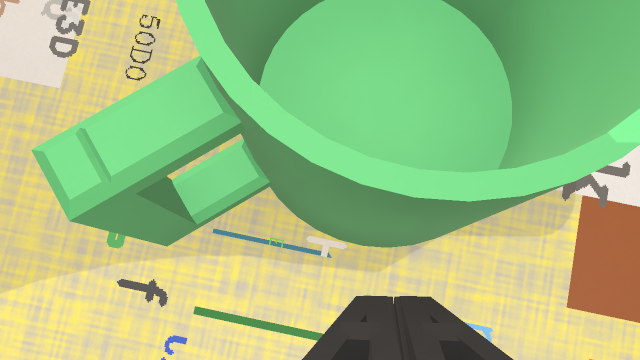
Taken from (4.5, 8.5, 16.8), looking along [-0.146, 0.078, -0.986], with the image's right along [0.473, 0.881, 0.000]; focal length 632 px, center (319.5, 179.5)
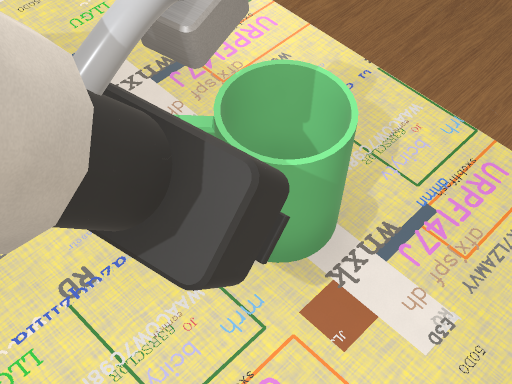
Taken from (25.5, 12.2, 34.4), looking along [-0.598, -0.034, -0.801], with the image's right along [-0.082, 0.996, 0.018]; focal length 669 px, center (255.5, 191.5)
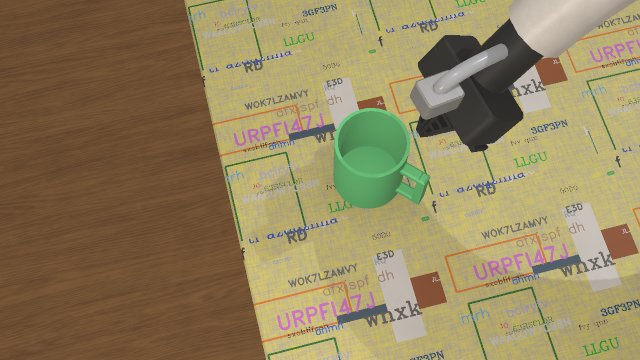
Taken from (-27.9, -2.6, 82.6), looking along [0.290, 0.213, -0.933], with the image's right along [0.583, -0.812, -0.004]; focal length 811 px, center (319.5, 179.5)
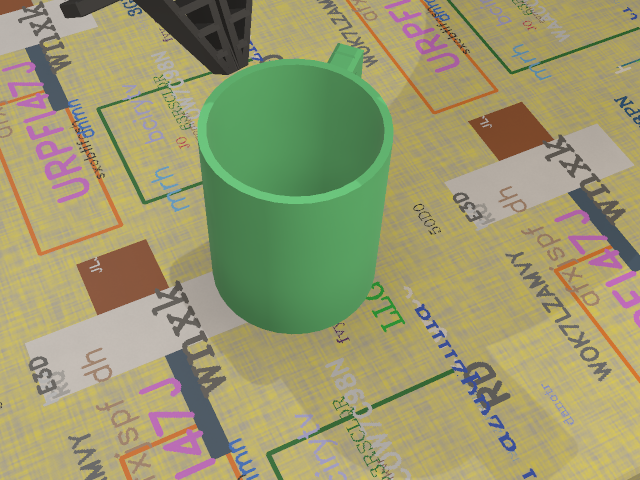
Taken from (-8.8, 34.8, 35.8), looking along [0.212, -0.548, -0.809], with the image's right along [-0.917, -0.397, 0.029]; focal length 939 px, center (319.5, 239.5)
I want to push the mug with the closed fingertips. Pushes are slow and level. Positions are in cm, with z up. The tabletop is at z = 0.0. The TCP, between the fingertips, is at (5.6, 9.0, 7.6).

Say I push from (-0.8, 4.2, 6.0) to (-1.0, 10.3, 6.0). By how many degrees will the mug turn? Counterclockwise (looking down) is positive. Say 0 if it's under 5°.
-7
